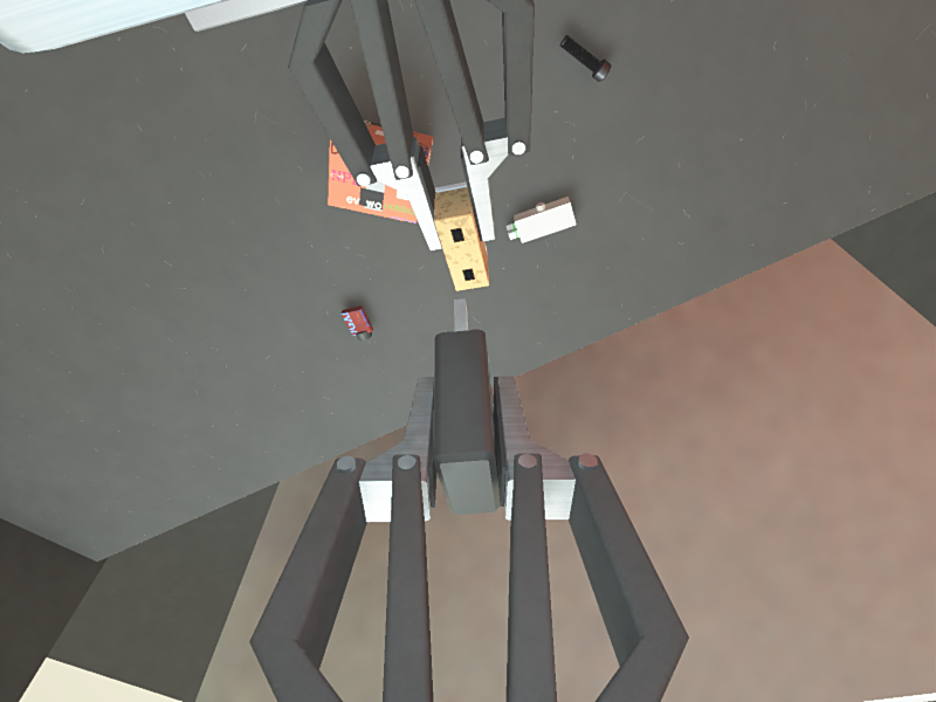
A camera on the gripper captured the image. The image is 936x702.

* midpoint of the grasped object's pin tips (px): x=463, y=325
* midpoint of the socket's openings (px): x=463, y=255
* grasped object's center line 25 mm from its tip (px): x=465, y=380
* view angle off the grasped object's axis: 47 deg
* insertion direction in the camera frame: [-0.01, -0.78, 0.63]
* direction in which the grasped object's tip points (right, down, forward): [-0.03, -0.75, 0.66]
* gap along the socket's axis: 39.2 mm
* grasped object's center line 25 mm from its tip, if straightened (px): x=464, y=381
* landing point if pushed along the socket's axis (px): x=463, y=255
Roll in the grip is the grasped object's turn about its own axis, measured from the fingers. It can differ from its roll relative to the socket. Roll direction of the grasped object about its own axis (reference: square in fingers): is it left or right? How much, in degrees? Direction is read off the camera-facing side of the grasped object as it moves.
5 deg left
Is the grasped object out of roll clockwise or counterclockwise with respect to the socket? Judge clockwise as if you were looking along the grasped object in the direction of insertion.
clockwise
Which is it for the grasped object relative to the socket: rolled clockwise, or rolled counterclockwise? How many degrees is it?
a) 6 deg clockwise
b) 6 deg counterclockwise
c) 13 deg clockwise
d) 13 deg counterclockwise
a
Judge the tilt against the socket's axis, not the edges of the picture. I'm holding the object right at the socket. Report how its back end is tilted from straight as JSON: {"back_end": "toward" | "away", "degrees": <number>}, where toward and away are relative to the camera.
{"back_end": "toward", "degrees": 2}
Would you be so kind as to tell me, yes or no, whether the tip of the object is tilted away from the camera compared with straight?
Yes
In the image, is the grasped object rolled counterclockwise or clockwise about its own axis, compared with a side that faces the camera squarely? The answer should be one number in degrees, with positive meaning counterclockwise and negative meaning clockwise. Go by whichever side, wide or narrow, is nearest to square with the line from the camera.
+5
